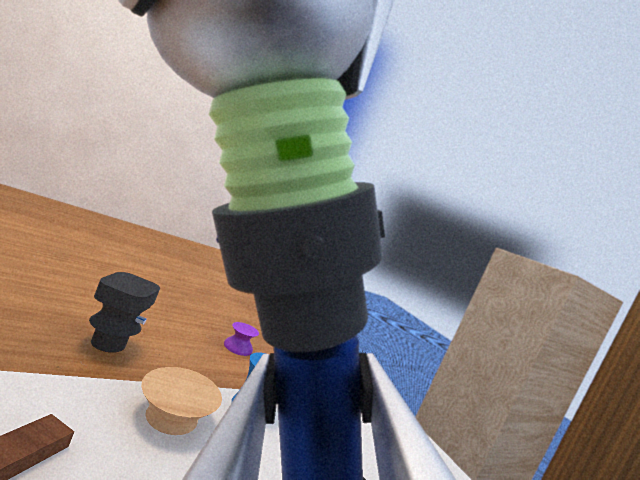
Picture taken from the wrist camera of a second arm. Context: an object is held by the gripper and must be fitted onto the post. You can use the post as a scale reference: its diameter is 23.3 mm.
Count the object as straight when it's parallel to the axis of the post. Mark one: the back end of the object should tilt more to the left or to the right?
right

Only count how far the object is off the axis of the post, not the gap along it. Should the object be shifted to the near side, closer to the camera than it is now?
No

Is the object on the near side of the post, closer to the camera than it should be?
Yes

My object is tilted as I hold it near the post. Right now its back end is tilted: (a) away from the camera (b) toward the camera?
b
